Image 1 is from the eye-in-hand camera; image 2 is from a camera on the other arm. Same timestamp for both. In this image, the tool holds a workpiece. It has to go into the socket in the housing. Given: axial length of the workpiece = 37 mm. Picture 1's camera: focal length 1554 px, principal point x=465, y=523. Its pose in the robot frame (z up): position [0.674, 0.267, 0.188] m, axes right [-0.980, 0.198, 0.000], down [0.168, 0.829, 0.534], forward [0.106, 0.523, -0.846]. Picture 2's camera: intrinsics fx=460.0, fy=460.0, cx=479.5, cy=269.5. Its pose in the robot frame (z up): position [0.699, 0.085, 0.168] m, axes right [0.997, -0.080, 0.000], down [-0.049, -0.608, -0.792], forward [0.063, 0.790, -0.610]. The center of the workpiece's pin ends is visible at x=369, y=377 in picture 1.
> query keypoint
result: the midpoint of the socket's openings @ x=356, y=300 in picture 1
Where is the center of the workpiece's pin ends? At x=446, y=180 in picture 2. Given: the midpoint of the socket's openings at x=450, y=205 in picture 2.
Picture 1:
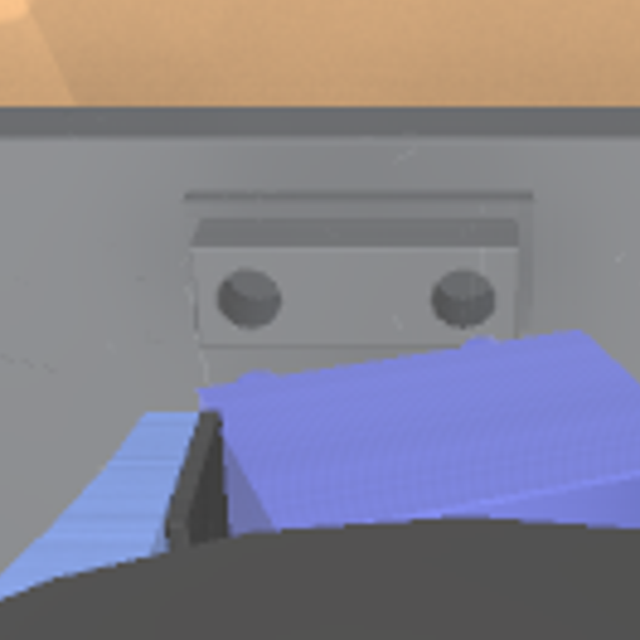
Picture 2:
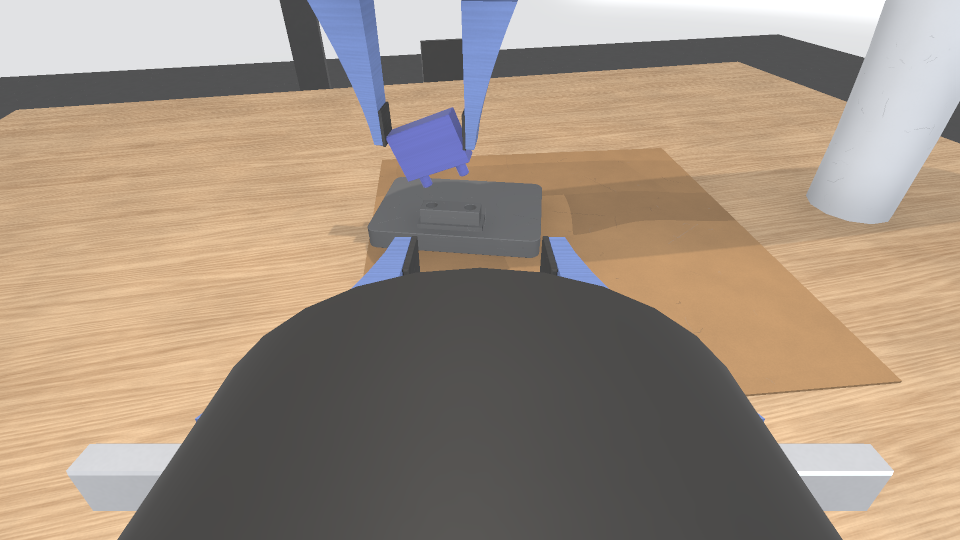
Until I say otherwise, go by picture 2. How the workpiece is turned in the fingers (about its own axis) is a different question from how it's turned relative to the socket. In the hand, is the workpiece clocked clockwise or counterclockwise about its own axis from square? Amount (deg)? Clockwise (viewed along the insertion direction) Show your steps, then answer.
Across its leading end, its midline runs from x=424, y=186 to x=469, y=172
Square in the fingers, that would run from x=424, y=187 to x=469, y=172
So it's rolled about 1° clockwise
Answer: 1° clockwise

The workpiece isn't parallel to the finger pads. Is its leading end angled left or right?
Right

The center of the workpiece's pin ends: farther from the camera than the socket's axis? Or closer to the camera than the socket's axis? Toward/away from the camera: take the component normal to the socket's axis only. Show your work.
Picture 2: leading end at x=446, y=180, socket at x=450, y=205
Picture 1: leading end at x=369, y=377, socket at x=356, y=300
Let g be the gap along the axis, d the offset away from picture 2's camera, and s the offset to the right in picture 2
s ≈ -2.1 mm
In picture 2 it looks 15.5 mm out along the axis: 0.87 g + 0.49 d = 15.5
In picture 1 it looks 7.6 mm out along the axis: 0.41 g + 0.85 d + 0.32 s = 7.6
Solving: g = 16.9 mm, d = 1.6 mm
Answer: Farther

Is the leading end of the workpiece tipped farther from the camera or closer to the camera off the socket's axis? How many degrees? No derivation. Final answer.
4° closer
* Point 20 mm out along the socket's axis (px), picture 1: x=344, y=381
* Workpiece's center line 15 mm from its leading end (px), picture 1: x=419, y=442
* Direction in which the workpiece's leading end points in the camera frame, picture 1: [-0.37, -0.49, 0.79]
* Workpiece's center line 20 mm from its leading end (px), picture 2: x=432, y=150
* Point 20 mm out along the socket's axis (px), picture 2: x=449, y=176
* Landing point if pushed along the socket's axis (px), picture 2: x=447, y=204
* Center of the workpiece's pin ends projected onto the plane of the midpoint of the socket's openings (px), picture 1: x=377, y=309
